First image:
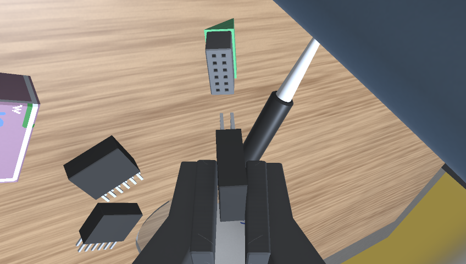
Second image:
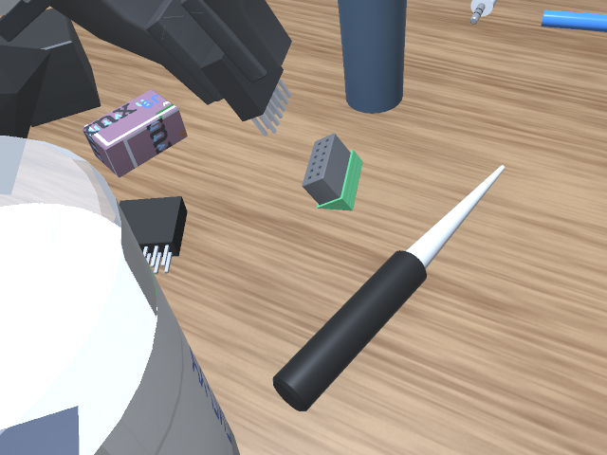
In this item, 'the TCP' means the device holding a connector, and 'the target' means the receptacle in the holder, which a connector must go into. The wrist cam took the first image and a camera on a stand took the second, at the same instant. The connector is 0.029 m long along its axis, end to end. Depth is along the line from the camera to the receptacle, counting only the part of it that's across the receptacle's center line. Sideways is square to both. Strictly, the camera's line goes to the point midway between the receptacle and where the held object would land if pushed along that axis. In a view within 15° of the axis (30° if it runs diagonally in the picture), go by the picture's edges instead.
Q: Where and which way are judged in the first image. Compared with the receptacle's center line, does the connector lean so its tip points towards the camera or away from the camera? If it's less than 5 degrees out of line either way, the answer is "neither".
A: neither

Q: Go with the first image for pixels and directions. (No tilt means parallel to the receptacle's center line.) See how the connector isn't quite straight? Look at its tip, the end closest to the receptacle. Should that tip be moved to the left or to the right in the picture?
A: Right

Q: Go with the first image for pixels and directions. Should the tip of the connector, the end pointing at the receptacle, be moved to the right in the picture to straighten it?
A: Yes

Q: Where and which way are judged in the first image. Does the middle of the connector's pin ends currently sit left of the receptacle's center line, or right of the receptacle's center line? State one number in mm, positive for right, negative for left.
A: 3

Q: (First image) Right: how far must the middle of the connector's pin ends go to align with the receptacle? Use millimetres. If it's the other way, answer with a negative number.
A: -3

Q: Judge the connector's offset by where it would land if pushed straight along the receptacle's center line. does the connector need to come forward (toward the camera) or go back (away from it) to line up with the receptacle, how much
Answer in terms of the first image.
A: forward, 4 mm

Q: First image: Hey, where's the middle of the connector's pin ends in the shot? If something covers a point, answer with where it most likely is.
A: (226, 130)

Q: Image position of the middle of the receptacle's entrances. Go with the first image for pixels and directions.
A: (220, 73)

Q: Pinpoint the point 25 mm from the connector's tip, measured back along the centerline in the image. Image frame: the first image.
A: (231, 193)

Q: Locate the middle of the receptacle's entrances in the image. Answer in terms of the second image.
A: (318, 158)

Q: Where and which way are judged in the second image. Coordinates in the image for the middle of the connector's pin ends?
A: (278, 115)

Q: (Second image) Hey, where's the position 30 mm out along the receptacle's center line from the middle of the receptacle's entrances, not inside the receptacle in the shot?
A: (263, 95)

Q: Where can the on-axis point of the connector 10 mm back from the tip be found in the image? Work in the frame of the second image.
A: (260, 91)

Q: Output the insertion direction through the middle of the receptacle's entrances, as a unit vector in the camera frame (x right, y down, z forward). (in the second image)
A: [0.59, 0.61, 0.52]

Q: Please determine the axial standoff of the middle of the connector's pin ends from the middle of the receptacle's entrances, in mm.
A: 24 mm

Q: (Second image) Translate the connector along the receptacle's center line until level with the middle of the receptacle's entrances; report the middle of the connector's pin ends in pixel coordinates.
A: (321, 164)

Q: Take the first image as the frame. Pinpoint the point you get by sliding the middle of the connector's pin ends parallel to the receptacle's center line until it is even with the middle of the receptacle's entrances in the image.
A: (228, 82)
